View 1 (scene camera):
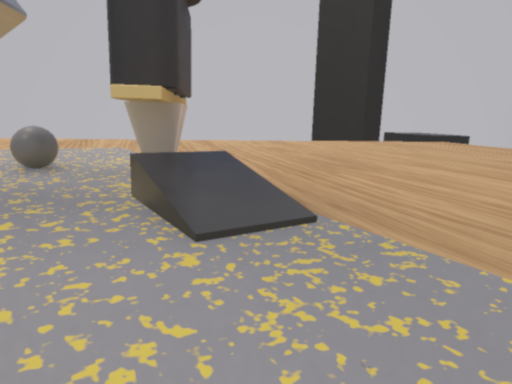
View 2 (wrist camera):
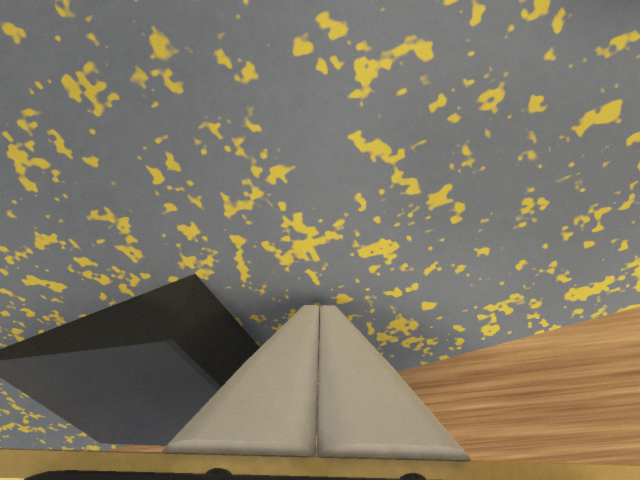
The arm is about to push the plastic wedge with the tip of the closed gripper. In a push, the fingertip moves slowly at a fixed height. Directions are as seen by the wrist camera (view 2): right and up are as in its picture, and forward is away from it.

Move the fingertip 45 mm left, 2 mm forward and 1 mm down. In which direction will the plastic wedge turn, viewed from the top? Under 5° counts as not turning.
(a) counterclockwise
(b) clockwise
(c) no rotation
a

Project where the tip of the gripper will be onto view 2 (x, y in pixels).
[160, 322]

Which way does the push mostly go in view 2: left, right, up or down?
left

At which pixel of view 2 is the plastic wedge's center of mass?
[159, 381]

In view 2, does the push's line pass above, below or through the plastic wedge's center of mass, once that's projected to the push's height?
Above it
